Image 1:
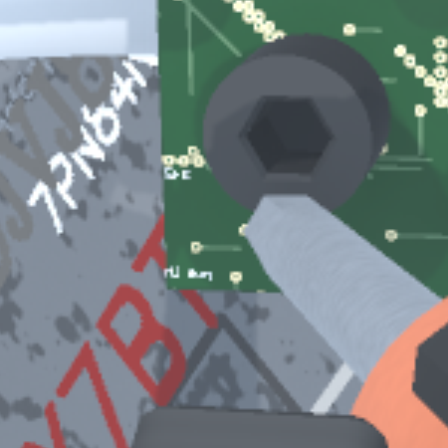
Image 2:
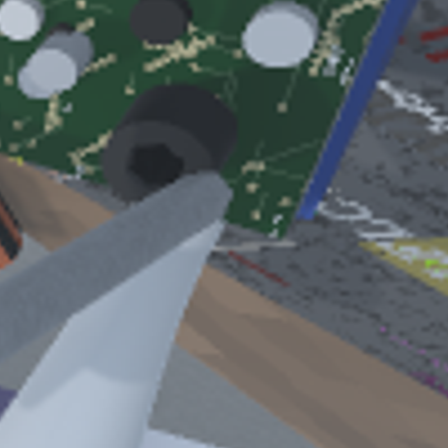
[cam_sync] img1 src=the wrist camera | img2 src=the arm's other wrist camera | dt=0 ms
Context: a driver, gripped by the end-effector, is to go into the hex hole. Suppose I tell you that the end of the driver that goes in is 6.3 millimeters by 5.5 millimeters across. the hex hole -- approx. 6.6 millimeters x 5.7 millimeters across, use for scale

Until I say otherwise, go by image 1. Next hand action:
Swing the driver's rear end 20 degrees left and 8 degrees toward the bottom of the picture, pivoting on its tip. Move the driver 6.5 mm toward the top of the picture. Then guide it straight in.

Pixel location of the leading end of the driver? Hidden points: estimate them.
[284, 230]

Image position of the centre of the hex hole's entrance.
[287, 138]

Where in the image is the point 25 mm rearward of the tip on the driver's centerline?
[335, 277]

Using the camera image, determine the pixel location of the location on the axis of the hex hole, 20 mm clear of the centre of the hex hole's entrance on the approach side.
[226, 207]

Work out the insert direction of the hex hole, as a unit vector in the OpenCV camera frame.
[0.05, -0.26, 0.96]

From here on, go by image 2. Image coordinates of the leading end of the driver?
[206, 195]

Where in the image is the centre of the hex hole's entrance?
[155, 167]

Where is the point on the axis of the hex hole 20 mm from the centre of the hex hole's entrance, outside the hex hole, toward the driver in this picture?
[91, 267]

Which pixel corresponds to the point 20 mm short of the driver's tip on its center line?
[134, 239]

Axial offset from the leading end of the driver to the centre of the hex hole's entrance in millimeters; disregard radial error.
2.4 mm

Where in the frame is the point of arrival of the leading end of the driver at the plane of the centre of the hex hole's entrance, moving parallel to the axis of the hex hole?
[213, 183]

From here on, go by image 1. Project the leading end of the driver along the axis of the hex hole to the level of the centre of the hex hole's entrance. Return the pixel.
[291, 221]
